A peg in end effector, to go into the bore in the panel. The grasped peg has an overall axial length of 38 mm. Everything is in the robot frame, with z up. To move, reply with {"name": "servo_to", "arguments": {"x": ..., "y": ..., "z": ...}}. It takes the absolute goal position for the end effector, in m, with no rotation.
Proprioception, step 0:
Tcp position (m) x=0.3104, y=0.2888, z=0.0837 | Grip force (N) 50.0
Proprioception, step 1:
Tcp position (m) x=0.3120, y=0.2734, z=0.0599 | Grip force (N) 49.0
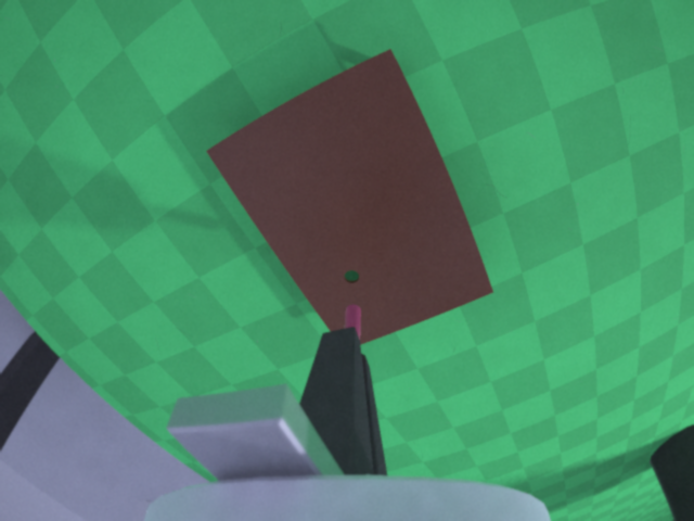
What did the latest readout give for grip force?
49.0 N
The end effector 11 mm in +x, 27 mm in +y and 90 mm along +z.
{"name": "servo_to", "arguments": {"x": 0.3230, "y": 0.3004, "z": 0.1499}}
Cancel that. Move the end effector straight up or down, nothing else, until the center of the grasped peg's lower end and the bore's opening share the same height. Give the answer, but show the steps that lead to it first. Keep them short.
Now at x=0.3120, y=0.2734, z=0.0599
Move by x=0.0000, y=0.0000, z=-0.0206
x: 0.3120 + 0.0000 = 0.3120
y: 0.2734 + 0.0000 = 0.2734
z: 0.0599 - 0.0206 = 0.0393
=> {"name": "servo_to", "arguments": {"x": 0.3120, "y": 0.2734, "z": 0.0393}}
